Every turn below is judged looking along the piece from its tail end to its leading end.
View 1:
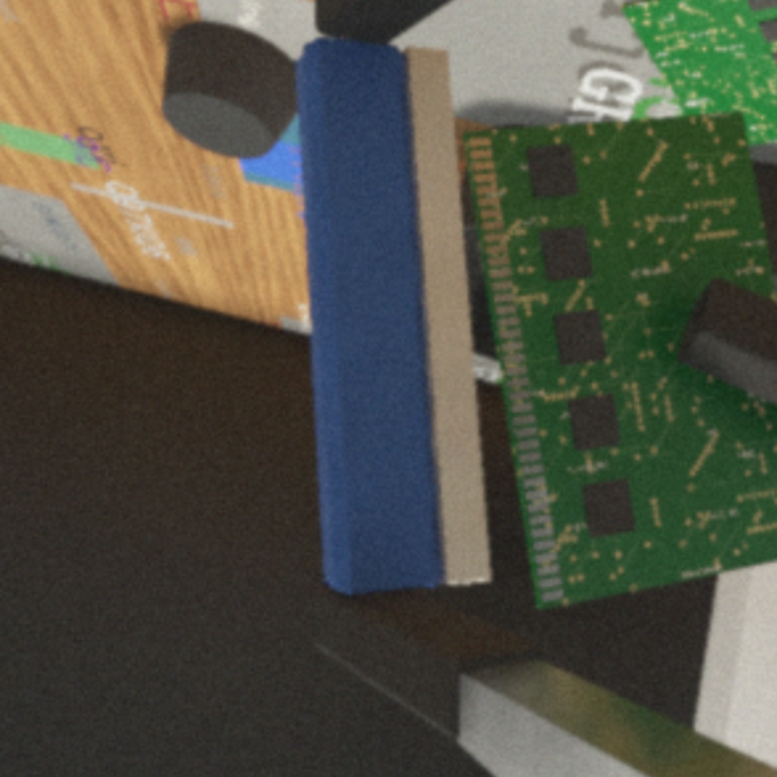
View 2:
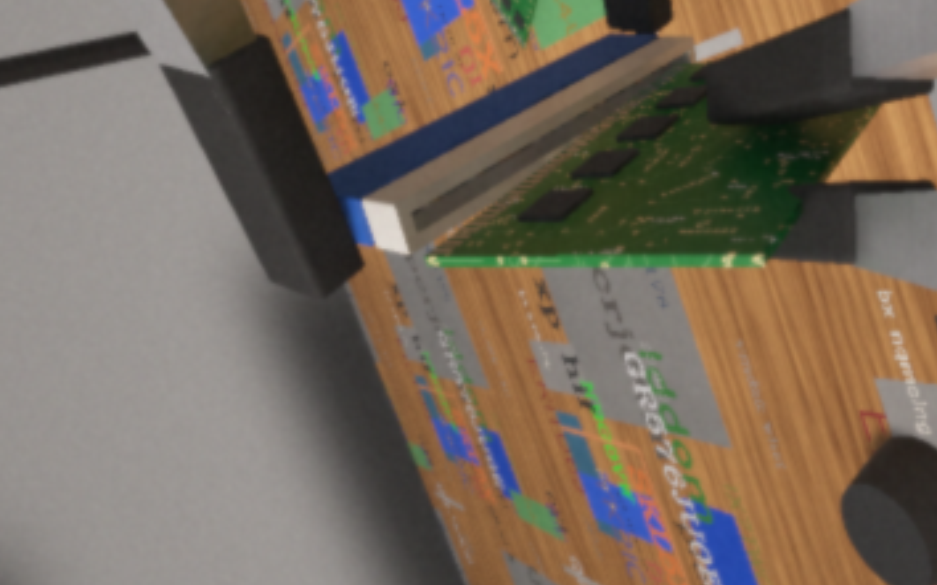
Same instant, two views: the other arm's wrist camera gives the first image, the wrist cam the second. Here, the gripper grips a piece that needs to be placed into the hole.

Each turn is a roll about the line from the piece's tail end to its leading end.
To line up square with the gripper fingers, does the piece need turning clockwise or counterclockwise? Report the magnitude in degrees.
27.1° clockwise
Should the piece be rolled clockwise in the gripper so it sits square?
yes
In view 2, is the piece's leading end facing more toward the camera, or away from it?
away
